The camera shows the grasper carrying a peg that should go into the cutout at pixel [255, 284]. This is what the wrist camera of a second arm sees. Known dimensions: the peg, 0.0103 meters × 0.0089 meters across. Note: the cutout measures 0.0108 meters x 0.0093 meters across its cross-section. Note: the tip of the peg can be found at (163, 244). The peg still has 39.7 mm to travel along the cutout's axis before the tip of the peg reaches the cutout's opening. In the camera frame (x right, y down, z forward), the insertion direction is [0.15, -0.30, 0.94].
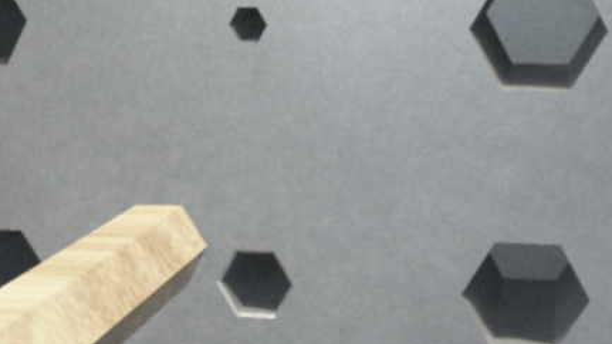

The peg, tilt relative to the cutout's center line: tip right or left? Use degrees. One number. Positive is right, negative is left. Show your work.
Tip at (163, 244)
30 mm back along its center line: (49, 330)
If it were straight, that would be at (49, 330)
The difference has a component of 0.0 px left
At about 11.11 px/mm, that's 0.0 / 11.11 = 0.0 mm
Its tail end leans asin(0.0 / 30) = 0° that way
So: 0
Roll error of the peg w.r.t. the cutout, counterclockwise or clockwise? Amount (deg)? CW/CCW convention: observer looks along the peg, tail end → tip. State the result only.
2 degrees counterclockwise
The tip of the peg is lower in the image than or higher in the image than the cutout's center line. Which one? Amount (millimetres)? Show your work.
Tip at (163, 244), cutout at (255, 284)
Gap along the axis ≈ 39.7 mm
Pushed straight in, it lands at (254, 175)
Its miss has a component of 108.3 px up in the image
Scale that way ≈ 6.75 px/mm
Offset = 108.3 / 6.75 = 16.0 mm
So: 16.0 mm higher
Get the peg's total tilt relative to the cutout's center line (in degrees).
0
